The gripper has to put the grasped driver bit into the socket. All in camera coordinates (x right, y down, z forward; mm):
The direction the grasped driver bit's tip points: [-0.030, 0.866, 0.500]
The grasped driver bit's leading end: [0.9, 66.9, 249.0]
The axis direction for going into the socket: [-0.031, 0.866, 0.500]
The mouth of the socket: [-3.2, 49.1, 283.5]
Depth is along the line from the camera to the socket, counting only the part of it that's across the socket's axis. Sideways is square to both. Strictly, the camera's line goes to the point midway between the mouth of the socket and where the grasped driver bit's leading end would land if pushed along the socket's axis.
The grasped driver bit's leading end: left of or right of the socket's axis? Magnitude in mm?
4.9 mm right

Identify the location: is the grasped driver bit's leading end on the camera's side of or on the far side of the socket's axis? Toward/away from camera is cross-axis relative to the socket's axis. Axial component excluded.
Camera's side

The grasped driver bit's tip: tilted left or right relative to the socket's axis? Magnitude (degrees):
0°
